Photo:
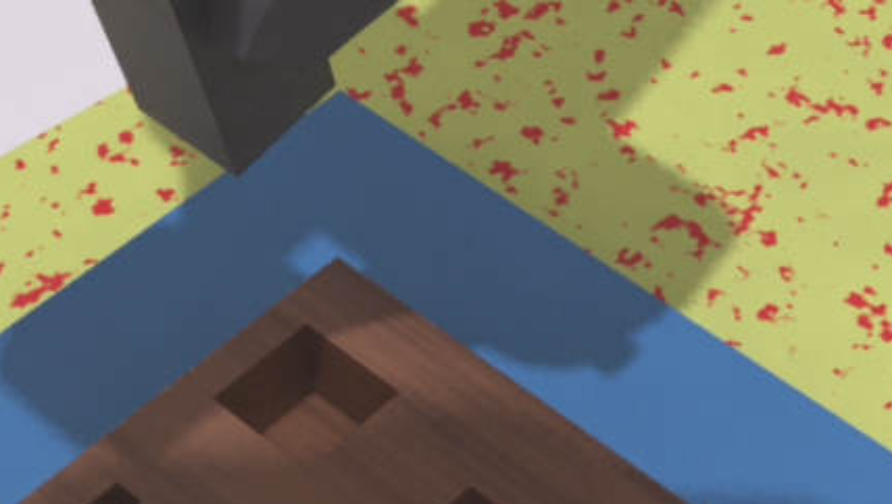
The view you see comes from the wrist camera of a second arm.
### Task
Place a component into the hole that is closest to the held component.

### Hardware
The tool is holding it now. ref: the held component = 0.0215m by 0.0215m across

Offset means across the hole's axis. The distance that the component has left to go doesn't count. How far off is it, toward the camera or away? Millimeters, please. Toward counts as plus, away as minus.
-6 mm

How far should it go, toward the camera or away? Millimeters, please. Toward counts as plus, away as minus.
+6 mm

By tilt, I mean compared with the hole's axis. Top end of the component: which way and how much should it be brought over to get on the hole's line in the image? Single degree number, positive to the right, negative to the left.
8°

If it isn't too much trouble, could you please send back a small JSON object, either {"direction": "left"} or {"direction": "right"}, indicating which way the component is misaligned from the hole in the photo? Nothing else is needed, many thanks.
{"direction": "left"}

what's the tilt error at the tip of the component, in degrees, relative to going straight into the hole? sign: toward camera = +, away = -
-7°

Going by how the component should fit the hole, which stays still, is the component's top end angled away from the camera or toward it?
The top end is angled 7 degrees toward the camera.
